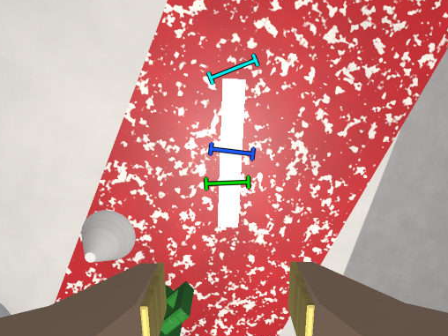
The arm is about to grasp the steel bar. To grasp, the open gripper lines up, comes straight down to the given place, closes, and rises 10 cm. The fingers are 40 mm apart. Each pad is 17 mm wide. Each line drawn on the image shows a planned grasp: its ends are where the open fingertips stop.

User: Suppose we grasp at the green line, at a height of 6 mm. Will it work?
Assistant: Yes
